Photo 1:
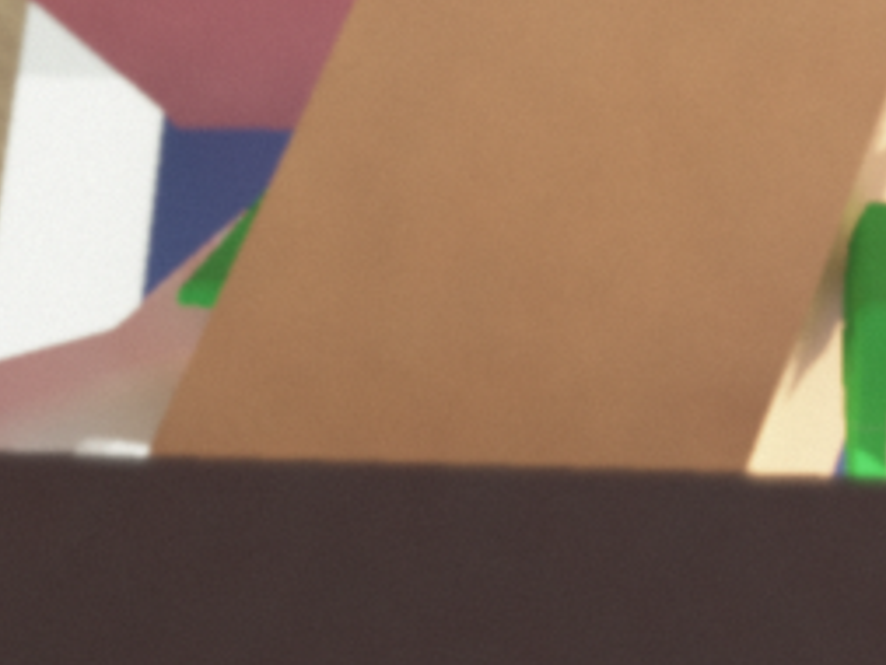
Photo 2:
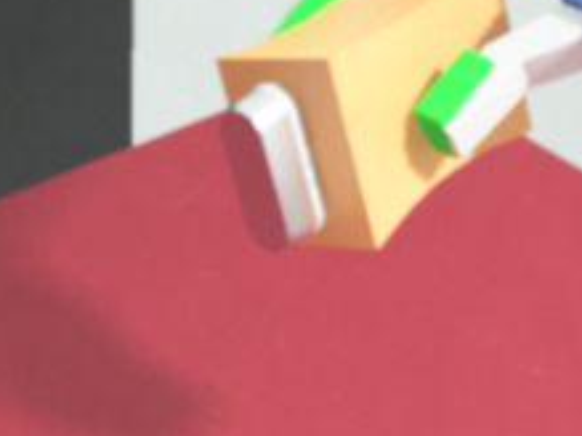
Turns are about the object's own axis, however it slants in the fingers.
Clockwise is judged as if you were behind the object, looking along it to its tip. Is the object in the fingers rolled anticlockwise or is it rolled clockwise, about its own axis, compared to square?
Clockwise

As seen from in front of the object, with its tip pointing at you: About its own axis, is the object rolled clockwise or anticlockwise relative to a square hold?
Anticlockwise

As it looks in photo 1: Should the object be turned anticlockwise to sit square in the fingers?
Yes

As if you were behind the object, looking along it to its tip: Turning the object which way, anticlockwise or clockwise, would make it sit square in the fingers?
Anticlockwise
